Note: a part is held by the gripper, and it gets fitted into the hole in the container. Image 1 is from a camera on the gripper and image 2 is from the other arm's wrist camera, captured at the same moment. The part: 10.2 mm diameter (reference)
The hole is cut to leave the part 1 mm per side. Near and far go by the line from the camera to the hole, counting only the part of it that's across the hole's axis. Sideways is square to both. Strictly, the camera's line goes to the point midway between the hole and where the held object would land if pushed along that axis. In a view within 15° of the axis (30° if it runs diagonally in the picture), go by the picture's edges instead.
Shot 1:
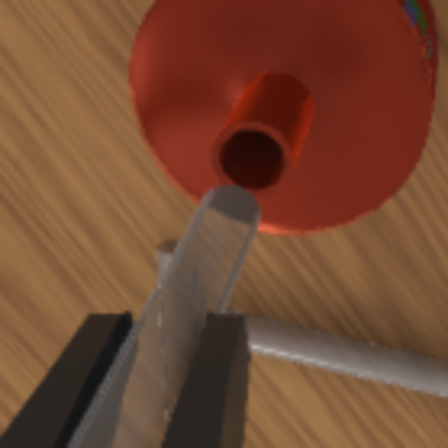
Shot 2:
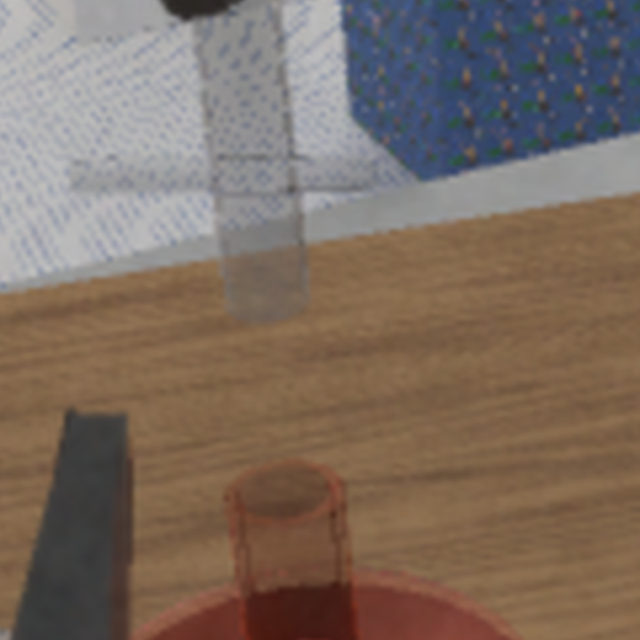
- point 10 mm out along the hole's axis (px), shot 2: (276, 425)
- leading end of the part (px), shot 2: (268, 302)
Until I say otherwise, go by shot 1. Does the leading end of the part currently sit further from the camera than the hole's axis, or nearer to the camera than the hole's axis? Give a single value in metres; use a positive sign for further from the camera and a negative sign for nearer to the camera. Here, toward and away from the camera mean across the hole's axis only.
-0.0021
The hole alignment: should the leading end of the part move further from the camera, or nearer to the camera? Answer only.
further
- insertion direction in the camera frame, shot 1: [0.02, -0.46, 0.89]
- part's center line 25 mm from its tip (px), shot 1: (197, 282)
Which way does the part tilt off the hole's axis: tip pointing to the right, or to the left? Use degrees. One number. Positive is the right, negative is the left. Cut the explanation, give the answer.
0.0
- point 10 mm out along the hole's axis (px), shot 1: (242, 179)
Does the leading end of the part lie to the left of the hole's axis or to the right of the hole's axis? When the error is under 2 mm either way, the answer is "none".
none
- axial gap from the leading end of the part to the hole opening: 0.0286 m
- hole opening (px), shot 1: (252, 159)
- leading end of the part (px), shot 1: (230, 213)
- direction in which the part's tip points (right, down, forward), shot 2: [0.08, 0.86, 0.50]
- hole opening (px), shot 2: (284, 491)
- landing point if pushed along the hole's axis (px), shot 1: (259, 152)
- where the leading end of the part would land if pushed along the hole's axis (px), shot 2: (291, 499)
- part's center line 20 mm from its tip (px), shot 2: (251, 149)
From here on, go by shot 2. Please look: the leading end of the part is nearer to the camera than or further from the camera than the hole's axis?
nearer
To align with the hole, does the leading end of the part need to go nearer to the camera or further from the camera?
further
